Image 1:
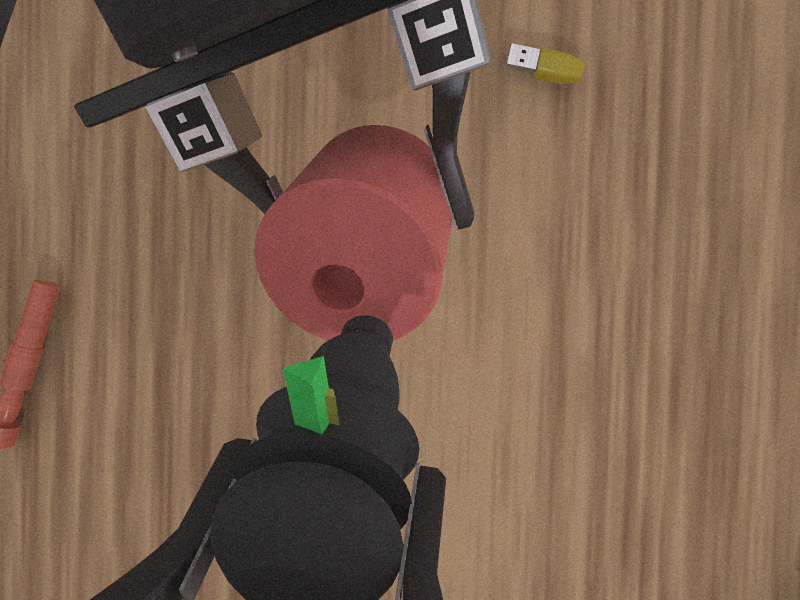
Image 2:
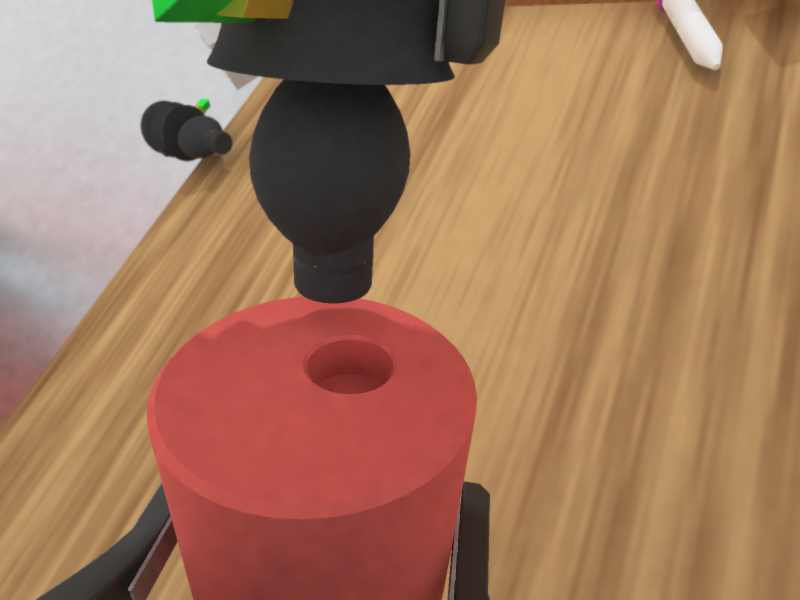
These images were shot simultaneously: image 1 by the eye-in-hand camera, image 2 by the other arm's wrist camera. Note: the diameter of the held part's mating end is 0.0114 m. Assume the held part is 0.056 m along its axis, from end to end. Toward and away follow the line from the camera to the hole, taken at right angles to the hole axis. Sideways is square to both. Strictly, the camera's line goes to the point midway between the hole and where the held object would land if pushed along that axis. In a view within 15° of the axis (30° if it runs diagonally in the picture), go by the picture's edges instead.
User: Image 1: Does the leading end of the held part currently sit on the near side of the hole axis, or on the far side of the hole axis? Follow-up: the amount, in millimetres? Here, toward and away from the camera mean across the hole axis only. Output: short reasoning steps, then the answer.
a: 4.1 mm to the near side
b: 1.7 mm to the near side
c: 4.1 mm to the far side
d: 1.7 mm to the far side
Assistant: Image 1: tip at x=368, y=334, hole at x=337, y=289
Image 2: tip at x=333, y=285, hole at x=350, y=362
Let g be the gap along the axis, d the offset away from image 1's camera, and s the offset to the right in image 1
s ≈ 10.0 mm
In image 1 it looks 6.2 mm out along the axis: 0.58 g + 0.81 d - 0.06 s = 6.2
In image 2 it looks -2.6 mm across the axis (right is positive): 0.8 d - 0.59 s = -2.6
Solving: g = 6.0 mm, d = 4.1 mm
=> c

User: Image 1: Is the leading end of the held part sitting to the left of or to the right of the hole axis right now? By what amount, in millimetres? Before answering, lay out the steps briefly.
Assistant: Tip at x=368, y=334, hole at x=337, y=289
Gap along the axis ≈ 6.0 mm
Pushed straight in, it lands at x=373, y=319
Its miss has a component of 44.2 px right
Scale that way ≈ 4.41 px/mm
Offset = 44.2 / 4.41 = 10.0 mm
=> right, 10.0 mm

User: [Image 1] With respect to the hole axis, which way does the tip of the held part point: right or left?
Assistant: left
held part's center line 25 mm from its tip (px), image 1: x=342, y=421
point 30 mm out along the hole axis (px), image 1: x=295, y=377
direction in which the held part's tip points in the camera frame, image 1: [0.14, -0.58, 0.81]
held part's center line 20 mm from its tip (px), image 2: x=334, y=148
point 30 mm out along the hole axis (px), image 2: x=352, y=142
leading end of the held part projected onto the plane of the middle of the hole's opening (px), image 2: x=333, y=319
